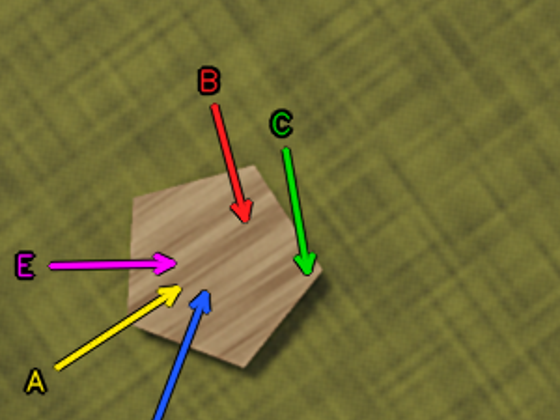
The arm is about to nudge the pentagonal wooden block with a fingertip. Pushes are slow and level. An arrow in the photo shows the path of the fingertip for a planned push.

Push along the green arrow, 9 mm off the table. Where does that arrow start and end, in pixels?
From (285, 150) to (307, 271)

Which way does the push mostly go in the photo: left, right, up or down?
down

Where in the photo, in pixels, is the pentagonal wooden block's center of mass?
(216, 264)

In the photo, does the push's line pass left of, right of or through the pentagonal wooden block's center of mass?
Right of it

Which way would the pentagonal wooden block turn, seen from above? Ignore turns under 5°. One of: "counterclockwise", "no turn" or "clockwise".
clockwise
